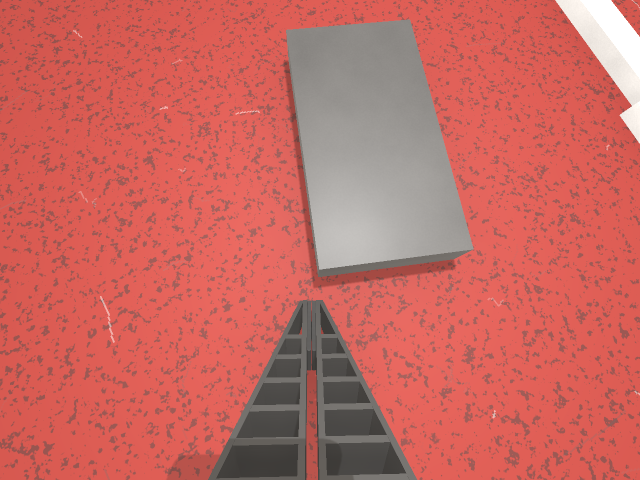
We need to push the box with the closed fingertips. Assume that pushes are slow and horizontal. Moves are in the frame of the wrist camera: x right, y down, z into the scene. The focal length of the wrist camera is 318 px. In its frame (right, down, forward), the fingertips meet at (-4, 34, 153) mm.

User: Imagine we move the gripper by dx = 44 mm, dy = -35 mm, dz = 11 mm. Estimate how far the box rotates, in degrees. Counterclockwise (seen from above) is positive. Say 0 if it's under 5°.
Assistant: 13
